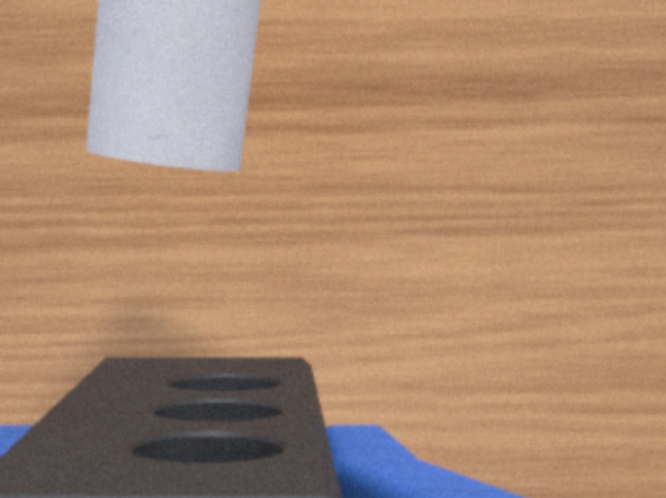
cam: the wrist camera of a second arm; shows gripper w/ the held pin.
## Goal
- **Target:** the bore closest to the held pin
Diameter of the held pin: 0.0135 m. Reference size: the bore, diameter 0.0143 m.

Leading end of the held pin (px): [163, 159]
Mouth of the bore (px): [207, 446]
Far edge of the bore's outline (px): [206, 432]
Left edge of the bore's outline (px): [131, 447]
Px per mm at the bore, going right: 10.6
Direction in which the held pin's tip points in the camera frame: [-0.13, 0.94, 0.31]
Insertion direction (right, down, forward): [0.00, 0.97, 0.22]
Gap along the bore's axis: 26.0 mm
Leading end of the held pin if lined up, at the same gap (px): [204, 160]
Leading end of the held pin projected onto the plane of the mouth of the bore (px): [168, 449]
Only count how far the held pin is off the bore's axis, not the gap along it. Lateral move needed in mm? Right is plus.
3.6 mm
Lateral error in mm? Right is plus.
-3.6 mm
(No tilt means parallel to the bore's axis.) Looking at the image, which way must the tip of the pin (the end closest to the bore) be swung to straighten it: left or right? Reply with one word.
right
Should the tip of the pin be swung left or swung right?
It should be swung right.
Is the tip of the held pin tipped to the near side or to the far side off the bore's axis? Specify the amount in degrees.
Far side, 5°
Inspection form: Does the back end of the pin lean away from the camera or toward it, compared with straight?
The back end leans 5° toward the camera.
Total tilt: 9°
